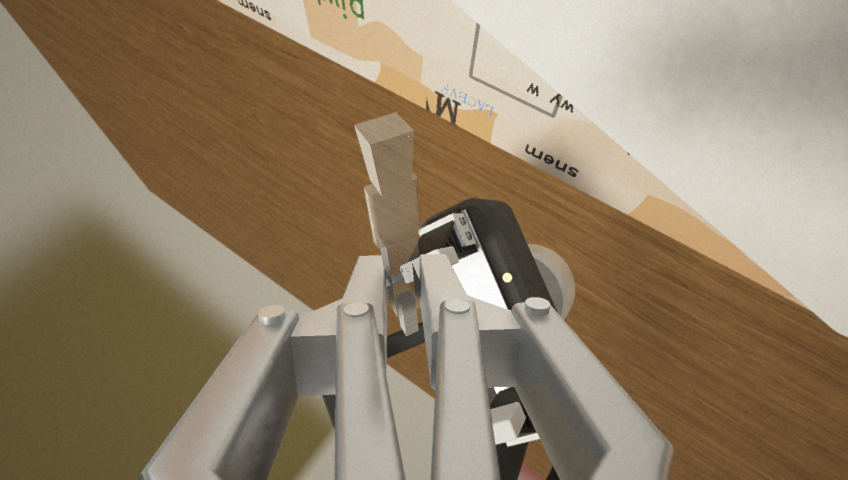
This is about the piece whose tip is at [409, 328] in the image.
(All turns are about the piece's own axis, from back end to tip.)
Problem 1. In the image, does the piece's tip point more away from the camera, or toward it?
away
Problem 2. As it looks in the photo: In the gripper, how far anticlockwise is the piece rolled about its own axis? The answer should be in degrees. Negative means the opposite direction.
24
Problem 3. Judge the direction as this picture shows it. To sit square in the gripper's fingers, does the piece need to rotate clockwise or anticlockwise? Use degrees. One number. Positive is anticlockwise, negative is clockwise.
-24
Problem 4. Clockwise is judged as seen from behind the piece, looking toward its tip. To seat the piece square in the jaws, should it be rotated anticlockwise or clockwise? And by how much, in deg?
24 degrees clockwise
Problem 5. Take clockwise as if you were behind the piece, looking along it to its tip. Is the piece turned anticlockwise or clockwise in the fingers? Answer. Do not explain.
anticlockwise
